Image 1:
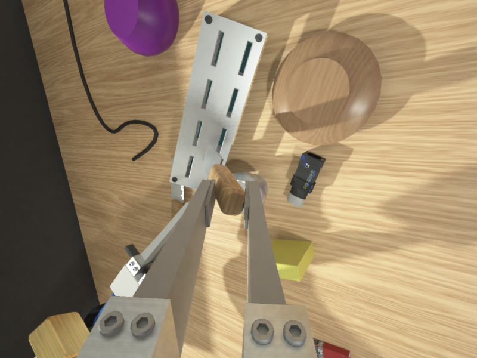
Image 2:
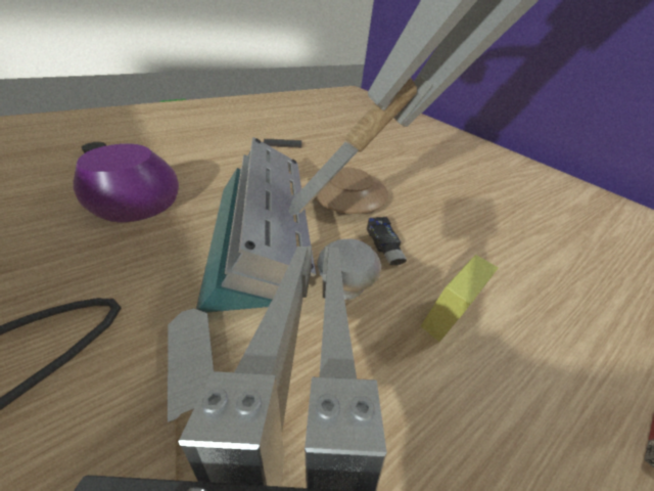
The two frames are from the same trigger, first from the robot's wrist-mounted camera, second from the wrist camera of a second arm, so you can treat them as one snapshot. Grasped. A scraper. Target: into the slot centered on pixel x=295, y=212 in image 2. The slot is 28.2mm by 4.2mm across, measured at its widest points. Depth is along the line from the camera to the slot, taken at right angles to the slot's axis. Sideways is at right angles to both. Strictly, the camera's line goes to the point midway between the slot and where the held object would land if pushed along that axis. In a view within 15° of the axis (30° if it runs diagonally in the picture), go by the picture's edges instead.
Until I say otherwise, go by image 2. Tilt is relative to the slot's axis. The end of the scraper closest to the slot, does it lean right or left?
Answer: It leans left.

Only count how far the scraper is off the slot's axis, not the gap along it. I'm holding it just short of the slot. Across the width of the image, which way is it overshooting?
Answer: To the left.

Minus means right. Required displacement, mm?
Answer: -3.4 mm

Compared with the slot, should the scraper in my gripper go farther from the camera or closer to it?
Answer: It should go farther from the camera.

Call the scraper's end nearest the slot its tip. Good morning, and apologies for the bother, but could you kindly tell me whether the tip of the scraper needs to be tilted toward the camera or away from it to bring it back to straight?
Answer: Away

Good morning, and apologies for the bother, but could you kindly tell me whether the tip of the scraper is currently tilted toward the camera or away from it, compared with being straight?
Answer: Toward
